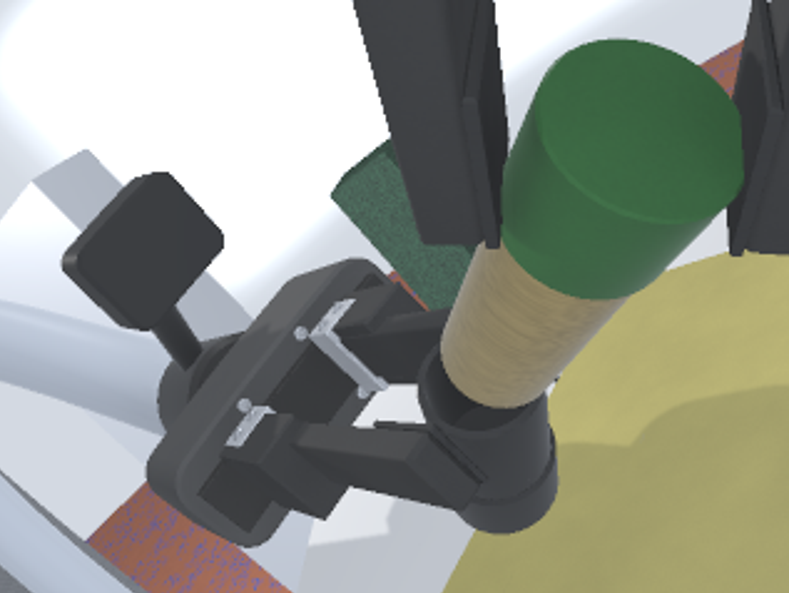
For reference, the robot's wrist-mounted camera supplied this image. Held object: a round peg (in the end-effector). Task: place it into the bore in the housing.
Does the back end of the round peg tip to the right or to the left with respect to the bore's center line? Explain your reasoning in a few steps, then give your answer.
Tip at [499, 352]
50 mm back along its center line: [557, 260]
If it were straight, that would be at [475, 206]
The difference has a component of 69.3 px to the right
At about 5.81 px/mm, that's 69.3 / 5.81 = 11.9 mm
Its back end leans asin(11.9 / 50) = 14° that way, so its tip points to the left
Final answer: right
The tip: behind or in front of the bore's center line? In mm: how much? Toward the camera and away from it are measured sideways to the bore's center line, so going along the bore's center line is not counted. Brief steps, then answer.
Tip at [499, 352], bore at [480, 380]
Gap along the axis ≈ 14.6 mm
Pushed straight in, it lands at [504, 384]
Its miss has a component of 8.6 px toward the viewer
Scale that way ≈ 3.57 px/mm
Offset = 8.6 / 3.57 = 2.4 mm
Final answer: 2.4 mm in front
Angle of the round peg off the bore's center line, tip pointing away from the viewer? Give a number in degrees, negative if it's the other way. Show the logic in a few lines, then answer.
Tip at [499, 352]
50 mm back along its center line: [557, 260]
If it were straight, that would be at [475, 206]
The difference has a component of 56.0 px toward the viewer
At about 4.35 px/mm, that's 56.0 / 4.35 = 12.9 mm
Its back end leans asin(12.9 / 50) = 15° that way, so its tip points away from the viewer
Final answer: 15
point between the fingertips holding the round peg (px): [615, 193]
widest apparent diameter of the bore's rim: 113 px
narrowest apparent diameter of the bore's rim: 96 px
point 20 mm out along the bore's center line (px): [470, 336]
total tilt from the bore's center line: 21 deg
